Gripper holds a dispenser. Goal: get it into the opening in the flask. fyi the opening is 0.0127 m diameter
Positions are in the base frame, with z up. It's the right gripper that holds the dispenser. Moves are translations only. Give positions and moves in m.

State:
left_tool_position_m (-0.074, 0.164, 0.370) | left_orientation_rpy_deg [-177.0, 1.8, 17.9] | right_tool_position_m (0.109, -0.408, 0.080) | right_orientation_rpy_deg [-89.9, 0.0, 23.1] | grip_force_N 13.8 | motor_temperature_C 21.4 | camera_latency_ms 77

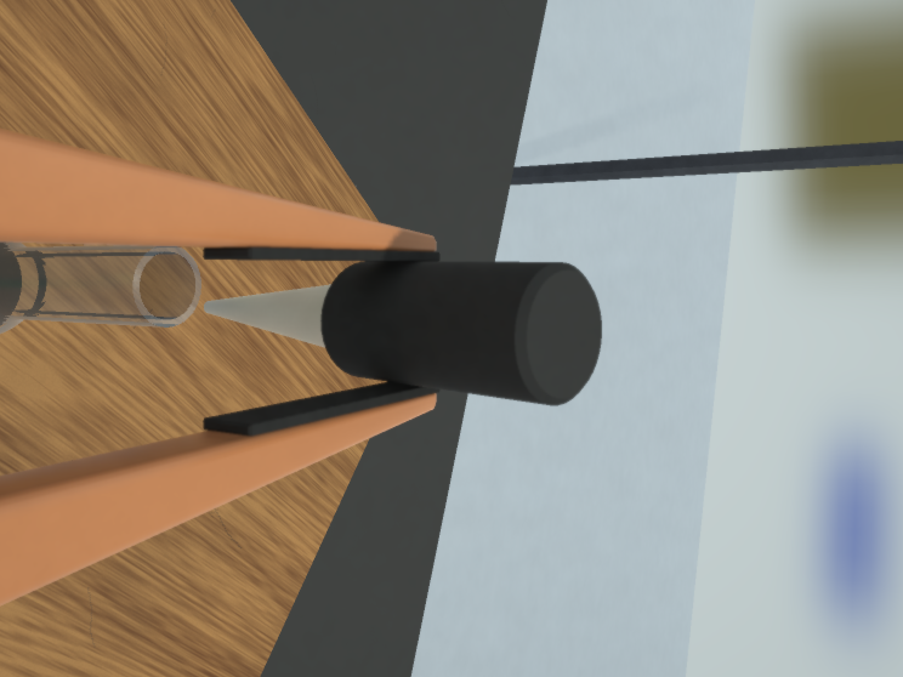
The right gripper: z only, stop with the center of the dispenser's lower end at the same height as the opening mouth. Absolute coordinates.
(0.109, -0.408, 0.077)
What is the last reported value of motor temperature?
21.4 C
